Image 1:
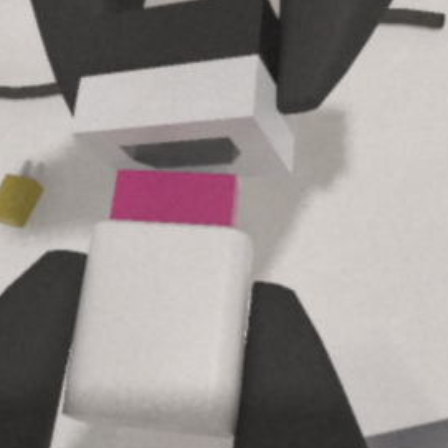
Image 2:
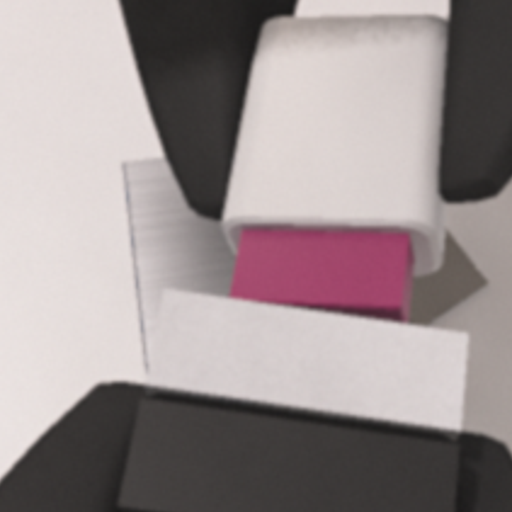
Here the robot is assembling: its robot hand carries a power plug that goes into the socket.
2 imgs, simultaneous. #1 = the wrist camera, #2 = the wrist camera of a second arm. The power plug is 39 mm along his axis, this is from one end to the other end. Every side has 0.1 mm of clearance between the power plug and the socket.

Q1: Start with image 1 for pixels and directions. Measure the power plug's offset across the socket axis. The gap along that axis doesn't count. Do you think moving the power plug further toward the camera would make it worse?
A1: No
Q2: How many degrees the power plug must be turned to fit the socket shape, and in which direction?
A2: 14.3° counterclockwise
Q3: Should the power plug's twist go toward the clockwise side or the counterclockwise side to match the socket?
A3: counterclockwise
